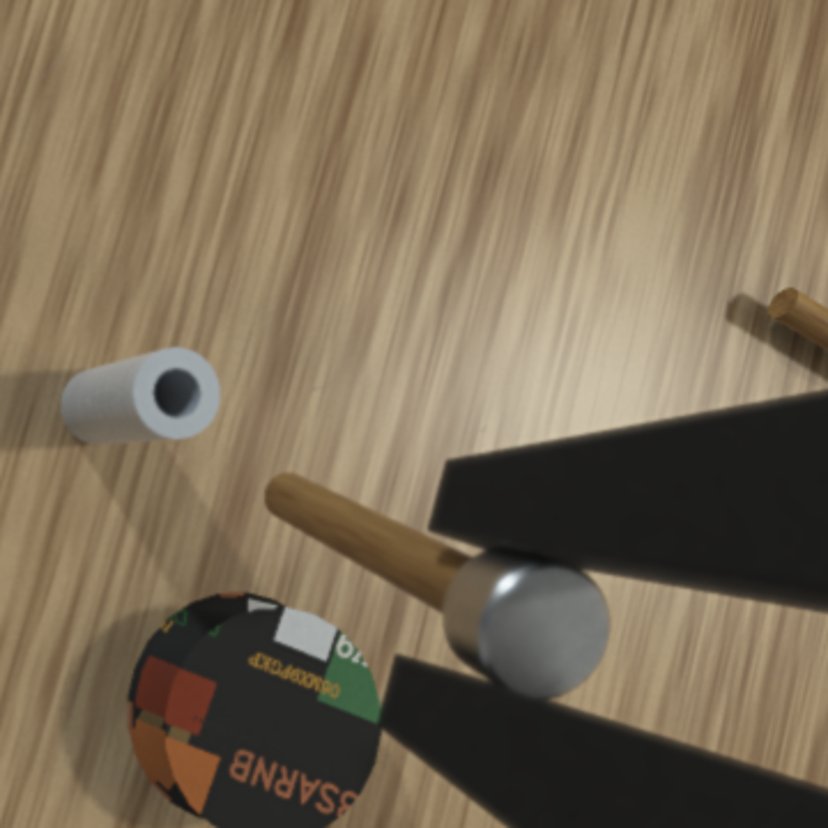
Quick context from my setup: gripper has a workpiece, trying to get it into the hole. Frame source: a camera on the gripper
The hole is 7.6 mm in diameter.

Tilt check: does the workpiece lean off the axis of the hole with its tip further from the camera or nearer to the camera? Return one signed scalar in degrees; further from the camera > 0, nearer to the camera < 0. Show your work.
Tip at x=286, y=495
50 mm back along its center line: x=465, y=589
If it were straight, that would be at x=495, y=505
The difference has a component of 31.9 px nearer to the camera
At about 8.5 px/mm, that's 31.9 / 8.5 = 3.8 mm
Its rear end leans asin(3.8 / 50) = 4° that way, so its tip points further from the camera
So: 4

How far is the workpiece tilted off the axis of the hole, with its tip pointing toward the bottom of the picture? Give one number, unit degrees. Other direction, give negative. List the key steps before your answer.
Tip at x=286, y=495
50 mm back along its center line: x=465, y=589
If it were straight, that would be at x=495, y=505
The difference has a component of 82.7 px toward the bottom of the picture
At about 9.55 px/mm, that's 82.7 / 9.55 = 8.7 mm
Its rear end leans asin(8.7 / 50) = 10° that way, so its tip points toward the top of the picture
So: -10

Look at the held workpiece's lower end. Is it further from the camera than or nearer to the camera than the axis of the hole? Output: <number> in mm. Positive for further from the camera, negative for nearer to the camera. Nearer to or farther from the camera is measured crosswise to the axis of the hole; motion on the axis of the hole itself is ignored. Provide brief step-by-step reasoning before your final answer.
Tip at x=286, y=495, hole at x=177, y=393
Gap along the axis ≈ 10.9 mm
Pushed straight in, it lands at x=255, y=494
Its miss has a component of 71.7 px further from the camera
Scale that way ≈ 6.17 px/mm
Offset = 71.7 / 6.17 = 11.6 mm
So: 11.6

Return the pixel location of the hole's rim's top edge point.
x=175, y=368

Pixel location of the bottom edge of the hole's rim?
x=178, y=418

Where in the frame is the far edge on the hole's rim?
x=200, y=392

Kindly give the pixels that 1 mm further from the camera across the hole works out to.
6.2
